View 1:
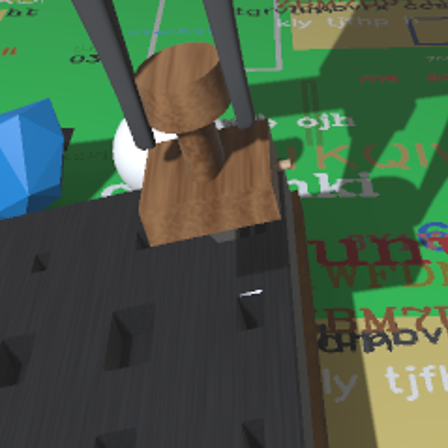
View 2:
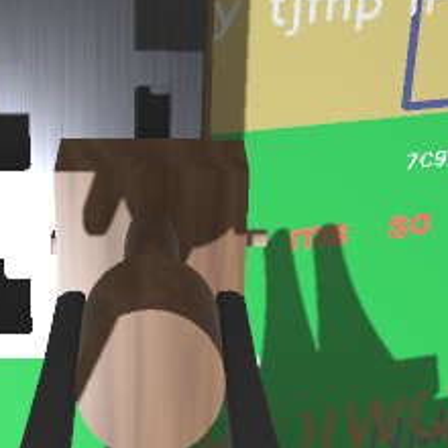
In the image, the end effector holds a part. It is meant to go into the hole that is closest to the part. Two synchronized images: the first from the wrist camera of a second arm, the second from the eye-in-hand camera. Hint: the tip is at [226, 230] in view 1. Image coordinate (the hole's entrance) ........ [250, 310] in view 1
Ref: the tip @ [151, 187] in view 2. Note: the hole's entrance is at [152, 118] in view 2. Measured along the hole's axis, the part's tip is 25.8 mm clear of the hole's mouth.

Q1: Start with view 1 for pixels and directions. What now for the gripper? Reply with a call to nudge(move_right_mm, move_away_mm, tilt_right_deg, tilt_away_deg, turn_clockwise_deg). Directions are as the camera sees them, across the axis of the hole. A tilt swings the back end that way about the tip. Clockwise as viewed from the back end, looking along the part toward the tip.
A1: nudge(0.0, 0.0, 0, 0, 0)
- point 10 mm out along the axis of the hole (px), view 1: [241, 280]
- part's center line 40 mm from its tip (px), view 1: [184, 89]
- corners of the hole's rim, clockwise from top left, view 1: [237, 295], [263, 290], [265, 325], [237, 331]
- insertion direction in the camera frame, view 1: [0.23, 0.85, 0.48]
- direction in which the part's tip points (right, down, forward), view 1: [0.22, 0.85, 0.48]
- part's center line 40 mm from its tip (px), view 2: [150, 350]
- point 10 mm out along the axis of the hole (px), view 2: [152, 143]
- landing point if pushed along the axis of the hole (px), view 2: [153, 118]
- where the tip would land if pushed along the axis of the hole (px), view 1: [250, 310]
